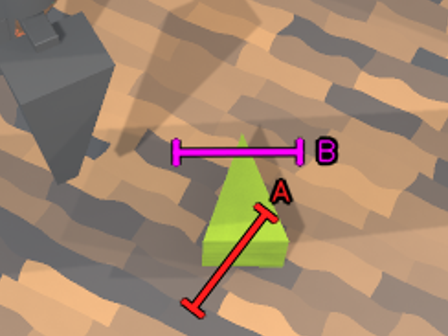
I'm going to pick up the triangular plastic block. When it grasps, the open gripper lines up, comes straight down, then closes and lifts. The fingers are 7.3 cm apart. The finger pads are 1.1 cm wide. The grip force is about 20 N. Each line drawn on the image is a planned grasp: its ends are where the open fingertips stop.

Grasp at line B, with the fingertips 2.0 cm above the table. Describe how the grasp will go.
It's held firmly, and lifts cleanly.
